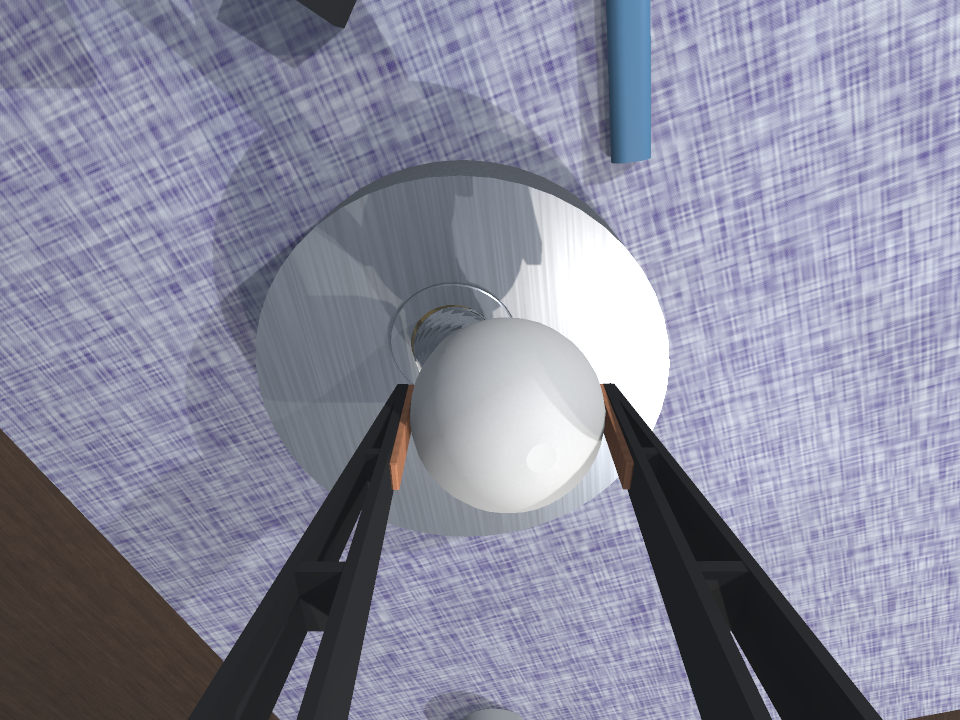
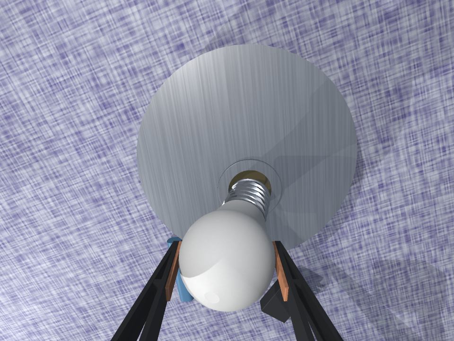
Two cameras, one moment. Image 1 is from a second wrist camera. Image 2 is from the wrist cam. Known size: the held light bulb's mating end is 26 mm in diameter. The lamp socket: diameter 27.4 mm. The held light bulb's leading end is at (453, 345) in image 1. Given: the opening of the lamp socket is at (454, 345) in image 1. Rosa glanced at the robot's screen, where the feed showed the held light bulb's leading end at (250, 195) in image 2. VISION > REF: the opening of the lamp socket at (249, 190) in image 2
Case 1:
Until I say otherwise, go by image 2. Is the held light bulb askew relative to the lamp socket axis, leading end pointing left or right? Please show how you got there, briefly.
Leading end at (250, 195)
50 mm back along its center line: (229, 252)
If it were straight, that would be at (260, 239)
The difference has a component of 33.6 px left
At about 2.24 px/mm, that's 33.6 / 2.24 = 15.0 mm
Its back end leans asin(15.0 / 50) = 17° that way, so its leading end points right
=> right
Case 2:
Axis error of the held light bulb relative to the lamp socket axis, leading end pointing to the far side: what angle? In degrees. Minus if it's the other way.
-6
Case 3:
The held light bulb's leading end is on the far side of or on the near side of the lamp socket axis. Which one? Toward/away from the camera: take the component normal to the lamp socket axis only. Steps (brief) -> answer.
Image 2: leading end at (250, 195), lamp socket at (249, 190)
Image 1: leading end at (453, 345), lamp socket at (454, 345)
Let g be the gap along the axis, d the offset away from image 2's camera, and s the offset to the right in image 2
s ≈ -0.4 mm
In image 2 it looks 3.0 mm out along the axis: 0.37 g + 0.93 d = 3.0
In image 1 it looks 0.2 mm out along the axis: 0.45 g - 0.84 d + 0.31 s = 0.2
Solving: g = 3.9 mm, d = 1.7 mm
=> far side
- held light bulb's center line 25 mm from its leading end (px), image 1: (473, 371)
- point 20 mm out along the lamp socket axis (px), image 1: (450, 376)
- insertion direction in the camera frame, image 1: [0.01, -0.47, 0.88]
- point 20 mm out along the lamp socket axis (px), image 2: (252, 203)
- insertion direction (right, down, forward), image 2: [0.00, -0.29, 0.96]
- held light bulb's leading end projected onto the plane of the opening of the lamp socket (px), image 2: (249, 193)
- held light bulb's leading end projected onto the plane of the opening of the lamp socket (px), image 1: (453, 340)
